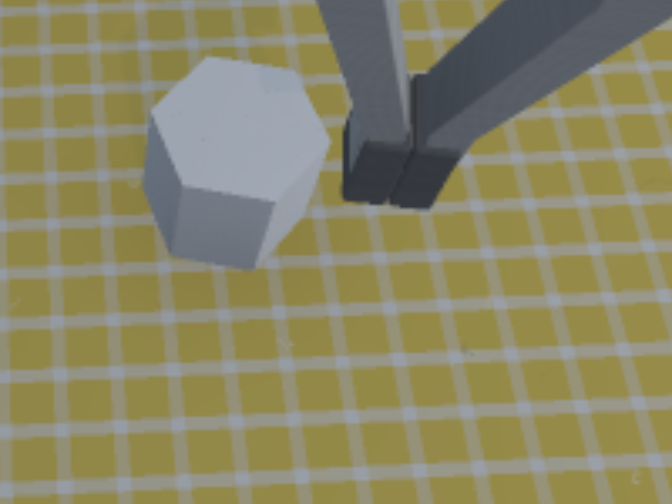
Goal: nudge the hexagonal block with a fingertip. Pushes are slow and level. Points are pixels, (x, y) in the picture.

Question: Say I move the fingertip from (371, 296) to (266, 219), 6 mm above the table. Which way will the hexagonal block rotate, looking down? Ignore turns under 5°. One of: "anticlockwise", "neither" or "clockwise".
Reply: neither
